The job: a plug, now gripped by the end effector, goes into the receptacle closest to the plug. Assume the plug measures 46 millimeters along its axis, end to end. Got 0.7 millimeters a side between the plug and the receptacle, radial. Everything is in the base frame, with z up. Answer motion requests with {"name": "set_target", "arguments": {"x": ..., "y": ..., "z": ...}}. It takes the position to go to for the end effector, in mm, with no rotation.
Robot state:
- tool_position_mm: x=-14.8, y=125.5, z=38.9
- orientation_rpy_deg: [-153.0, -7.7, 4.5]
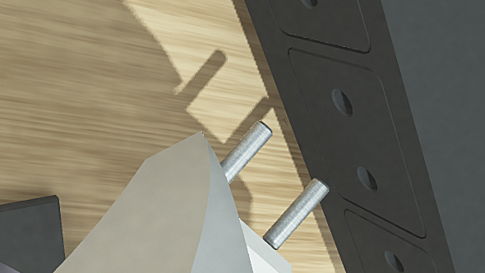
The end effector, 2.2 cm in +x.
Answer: {"name": "set_target", "arguments": {"x": 7.2, "y": 125.5, "z": 38.9}}

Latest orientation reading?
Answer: [-153.0, -7.7, 4.5]
